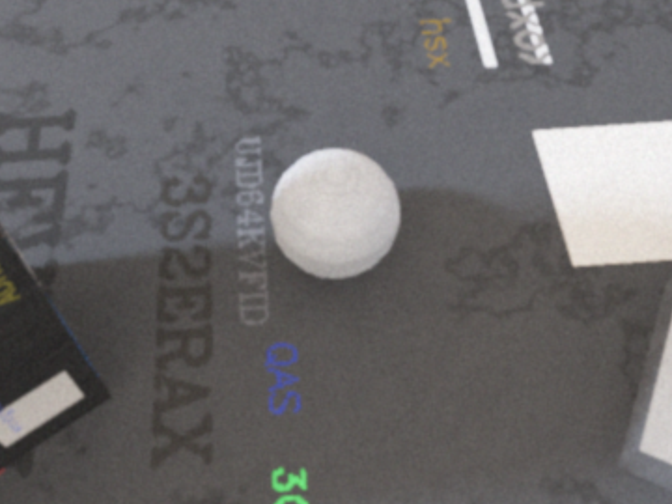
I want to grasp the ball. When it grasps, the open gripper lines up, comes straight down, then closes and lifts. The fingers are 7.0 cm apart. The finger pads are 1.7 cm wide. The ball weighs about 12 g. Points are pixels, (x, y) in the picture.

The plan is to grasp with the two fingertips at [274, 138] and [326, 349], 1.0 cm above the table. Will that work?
Yes
